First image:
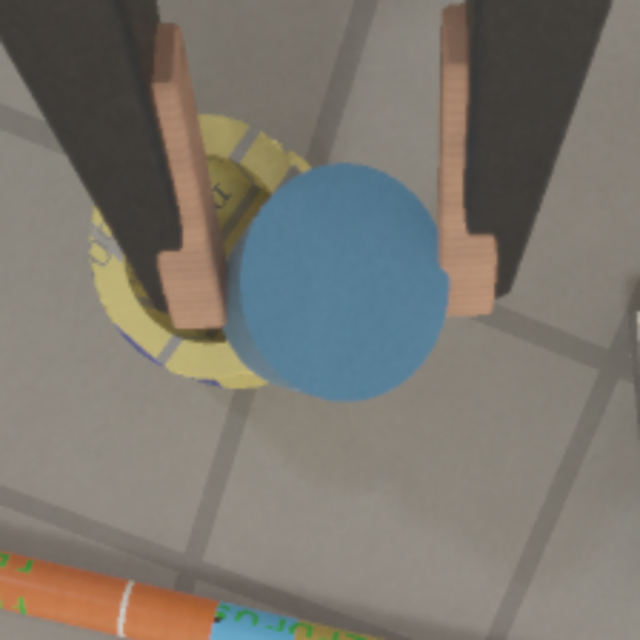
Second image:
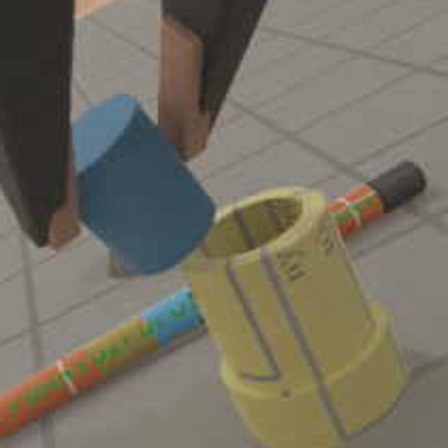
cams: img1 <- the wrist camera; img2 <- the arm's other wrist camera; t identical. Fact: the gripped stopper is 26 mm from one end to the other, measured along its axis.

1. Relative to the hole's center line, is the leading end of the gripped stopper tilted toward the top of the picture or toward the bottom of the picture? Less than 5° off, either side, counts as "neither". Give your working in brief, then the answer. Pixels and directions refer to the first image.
Leading end at [297, 303]
20 mm back along its center line: [333, 290]
If it were straight, that would be at [282, 297]
The difference has a component of 6.5 px toward the top of the picture
At about 10.08 px/mm, that's 6.5 / 10.08 = 0.6 mm
Its rear end leans asin(0.6 / 20) = 2° that way, so its leading end points toward the bottom of the picture
Answer: neither
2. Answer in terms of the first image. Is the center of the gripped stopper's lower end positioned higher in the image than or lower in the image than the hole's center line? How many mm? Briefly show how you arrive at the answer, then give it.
Leading end at [297, 303], hole at [205, 251]
Gap along the axis ≈ 4.8 mm
Pushed straight in, it lands at [300, 304]
Its miss has a component of 52.9 px toward the bottom of the picture
Scale that way ≈ 8.67 px/mm
Offset = 52.9 / 8.67 = 6.1 mm
Answer: lower, 6.1 mm
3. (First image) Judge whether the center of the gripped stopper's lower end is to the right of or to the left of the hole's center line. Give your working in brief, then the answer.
Leading end at [297, 303], hole at [205, 251]
Gap along the axis ≈ 4.8 mm
Pushed straight in, it lands at [300, 304]
Its miss has a component of 93.7 px right
Scale that way ≈ 7.75 px/mm
Offset = 93.7 / 7.75 = 12.1 mm
Answer: right
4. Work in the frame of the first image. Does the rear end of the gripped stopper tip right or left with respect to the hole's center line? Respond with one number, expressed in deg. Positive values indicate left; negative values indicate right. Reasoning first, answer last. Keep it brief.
Leading end at [297, 303]
20 mm back along its center line: [333, 290]
If it were straight, that would be at [282, 297]
The difference has a component of 50.8 px right
At about 9.08 px/mm, that's 50.8 / 9.08 = 5.6 mm
Its rear end leans asin(5.6 / 20) = 16° that way, so its leading end points left
Answer: -16
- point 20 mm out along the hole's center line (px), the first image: [178, 238]
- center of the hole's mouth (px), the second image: [248, 226]
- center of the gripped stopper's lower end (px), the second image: [172, 235]
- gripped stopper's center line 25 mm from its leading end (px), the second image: [88, 142]
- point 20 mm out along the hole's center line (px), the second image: [205, 134]
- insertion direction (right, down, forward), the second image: [0.44, 0.85, 0.30]
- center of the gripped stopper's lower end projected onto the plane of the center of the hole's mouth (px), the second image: [182, 256]
